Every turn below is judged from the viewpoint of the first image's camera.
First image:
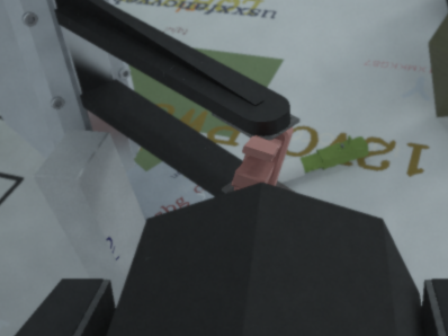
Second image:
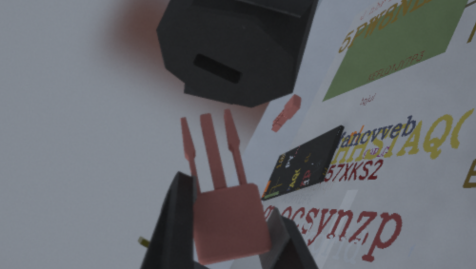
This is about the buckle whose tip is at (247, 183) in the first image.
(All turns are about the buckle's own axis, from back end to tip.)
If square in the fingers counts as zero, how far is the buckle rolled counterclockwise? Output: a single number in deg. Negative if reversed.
-18
